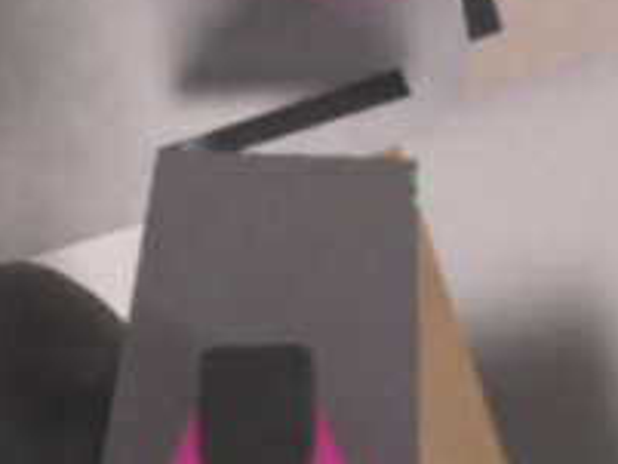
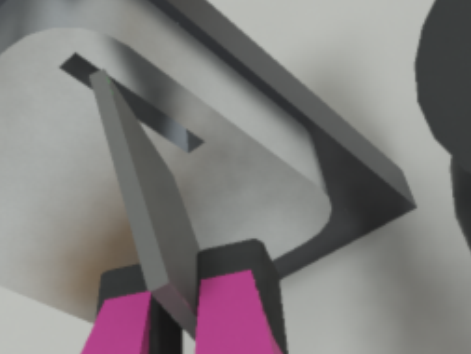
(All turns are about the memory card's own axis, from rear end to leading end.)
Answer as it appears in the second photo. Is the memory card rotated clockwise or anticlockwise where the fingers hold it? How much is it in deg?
0 degrees
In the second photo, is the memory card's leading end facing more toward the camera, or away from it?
away
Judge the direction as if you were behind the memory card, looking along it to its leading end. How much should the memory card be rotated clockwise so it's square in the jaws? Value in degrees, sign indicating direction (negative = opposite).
0
